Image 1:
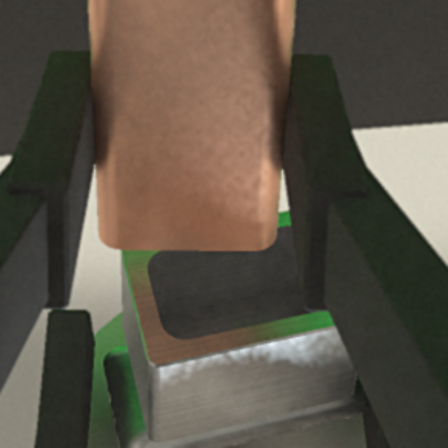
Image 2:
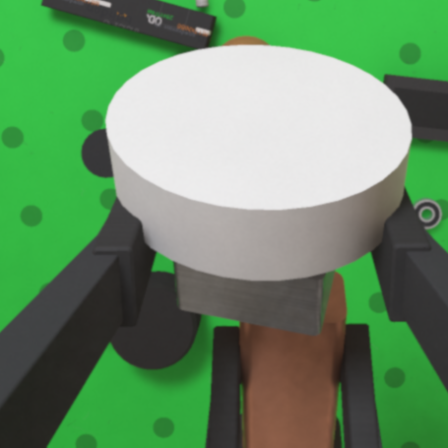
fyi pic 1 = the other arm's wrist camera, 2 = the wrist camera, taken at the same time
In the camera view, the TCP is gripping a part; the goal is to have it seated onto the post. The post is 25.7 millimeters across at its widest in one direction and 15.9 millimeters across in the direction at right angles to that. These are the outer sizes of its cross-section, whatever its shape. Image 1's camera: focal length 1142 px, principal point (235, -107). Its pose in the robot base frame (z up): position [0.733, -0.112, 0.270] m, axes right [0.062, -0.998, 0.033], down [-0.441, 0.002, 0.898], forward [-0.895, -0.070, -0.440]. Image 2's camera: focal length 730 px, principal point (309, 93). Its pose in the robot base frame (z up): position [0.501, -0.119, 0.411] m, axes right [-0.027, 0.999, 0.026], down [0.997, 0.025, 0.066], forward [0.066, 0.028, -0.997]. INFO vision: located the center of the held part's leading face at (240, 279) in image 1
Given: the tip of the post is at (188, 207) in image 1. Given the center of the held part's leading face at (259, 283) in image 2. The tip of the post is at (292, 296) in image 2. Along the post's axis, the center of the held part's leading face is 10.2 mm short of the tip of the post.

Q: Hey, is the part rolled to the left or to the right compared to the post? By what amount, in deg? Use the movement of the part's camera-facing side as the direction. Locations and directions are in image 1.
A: 14.5° right
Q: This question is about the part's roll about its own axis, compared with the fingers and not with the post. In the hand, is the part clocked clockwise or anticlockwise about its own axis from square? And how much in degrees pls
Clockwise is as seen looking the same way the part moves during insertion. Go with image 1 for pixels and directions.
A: 14.5° clockwise
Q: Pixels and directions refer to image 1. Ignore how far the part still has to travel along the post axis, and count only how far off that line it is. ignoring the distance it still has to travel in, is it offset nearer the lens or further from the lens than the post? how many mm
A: nearer the lens, 4.4 mm
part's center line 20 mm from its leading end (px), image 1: (235, 363)
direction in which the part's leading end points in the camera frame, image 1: [0.04, -0.84, -0.54]
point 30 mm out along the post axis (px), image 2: (296, 205)
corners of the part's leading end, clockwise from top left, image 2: (207, 235), (337, 259), (319, 338), (175, 309)
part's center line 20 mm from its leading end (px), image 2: (259, 220)
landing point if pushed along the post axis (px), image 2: (260, 312)
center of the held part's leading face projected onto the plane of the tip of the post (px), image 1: (242, 232)
